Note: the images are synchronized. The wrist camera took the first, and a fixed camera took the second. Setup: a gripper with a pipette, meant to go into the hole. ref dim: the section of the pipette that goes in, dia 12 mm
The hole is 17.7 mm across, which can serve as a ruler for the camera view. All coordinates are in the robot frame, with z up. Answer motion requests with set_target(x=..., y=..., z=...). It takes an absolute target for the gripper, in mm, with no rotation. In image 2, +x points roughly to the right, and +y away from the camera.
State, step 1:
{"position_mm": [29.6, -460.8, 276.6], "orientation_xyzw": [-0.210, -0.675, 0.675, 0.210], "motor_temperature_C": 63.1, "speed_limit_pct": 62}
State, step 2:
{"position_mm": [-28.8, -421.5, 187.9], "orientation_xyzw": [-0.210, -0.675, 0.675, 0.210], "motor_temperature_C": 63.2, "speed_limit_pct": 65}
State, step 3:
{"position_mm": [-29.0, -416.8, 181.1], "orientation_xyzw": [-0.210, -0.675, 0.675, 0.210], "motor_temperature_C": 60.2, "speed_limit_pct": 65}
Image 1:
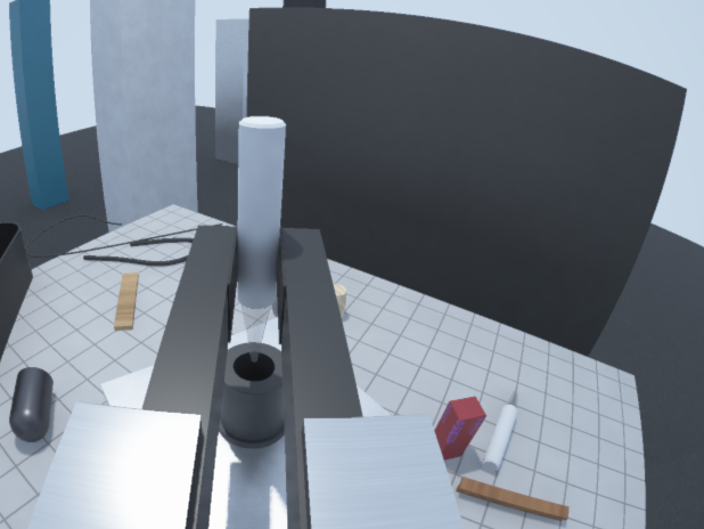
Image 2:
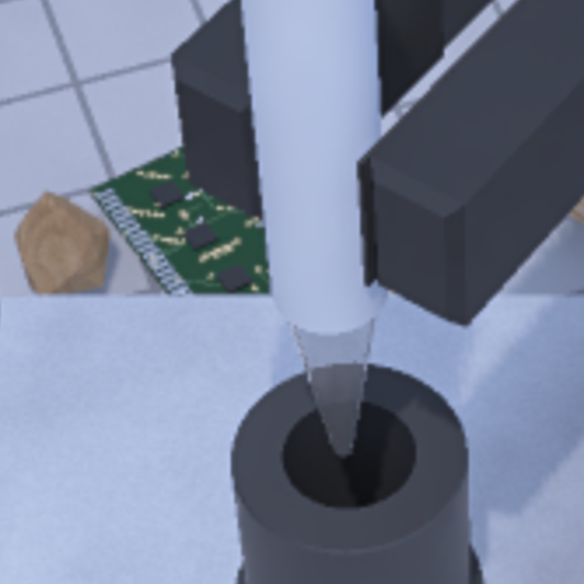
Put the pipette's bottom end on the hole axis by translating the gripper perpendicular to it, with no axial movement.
set_target(x=-28.3, y=-415.7, z=181.1)
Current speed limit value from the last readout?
65%
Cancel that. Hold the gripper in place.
set_target(x=-29.0, y=-416.8, z=181.1)
